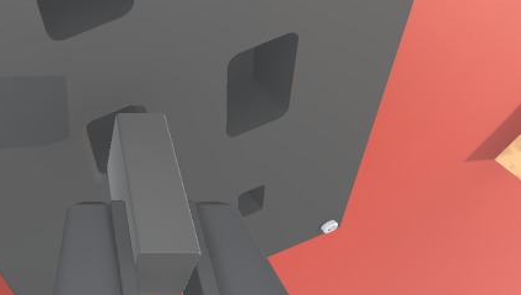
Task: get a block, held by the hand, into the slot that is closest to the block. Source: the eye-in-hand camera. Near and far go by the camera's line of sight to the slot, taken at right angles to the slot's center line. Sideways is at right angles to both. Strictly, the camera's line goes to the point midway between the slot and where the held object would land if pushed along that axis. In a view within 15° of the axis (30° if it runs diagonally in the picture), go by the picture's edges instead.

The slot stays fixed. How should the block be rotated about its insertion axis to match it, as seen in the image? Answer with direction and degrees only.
counterclockwise 15 degrees
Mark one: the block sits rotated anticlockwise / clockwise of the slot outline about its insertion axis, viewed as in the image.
clockwise
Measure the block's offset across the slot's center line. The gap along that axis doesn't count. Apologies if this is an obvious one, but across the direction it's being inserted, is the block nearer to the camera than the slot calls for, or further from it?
nearer
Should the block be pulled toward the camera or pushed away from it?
pushed
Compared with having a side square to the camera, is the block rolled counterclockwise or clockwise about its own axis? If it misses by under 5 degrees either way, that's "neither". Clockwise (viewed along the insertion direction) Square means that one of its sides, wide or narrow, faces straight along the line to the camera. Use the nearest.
clockwise
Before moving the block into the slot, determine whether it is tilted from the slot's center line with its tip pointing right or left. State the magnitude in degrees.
right, 16 degrees
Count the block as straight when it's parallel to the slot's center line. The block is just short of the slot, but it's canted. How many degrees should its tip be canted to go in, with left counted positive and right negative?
+16°
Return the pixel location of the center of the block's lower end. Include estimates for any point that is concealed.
(134, 142)
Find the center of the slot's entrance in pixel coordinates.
(119, 146)
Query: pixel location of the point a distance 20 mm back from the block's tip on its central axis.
(154, 247)
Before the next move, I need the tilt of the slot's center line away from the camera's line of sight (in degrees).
53 degrees
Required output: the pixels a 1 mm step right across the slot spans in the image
5.1
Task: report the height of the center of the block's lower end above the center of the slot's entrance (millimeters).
8 mm
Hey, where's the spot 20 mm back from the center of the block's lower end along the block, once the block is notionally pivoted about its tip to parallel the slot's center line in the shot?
(192, 238)
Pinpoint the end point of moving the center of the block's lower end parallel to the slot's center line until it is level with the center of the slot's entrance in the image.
(116, 112)
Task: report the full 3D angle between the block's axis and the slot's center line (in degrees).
16 degrees
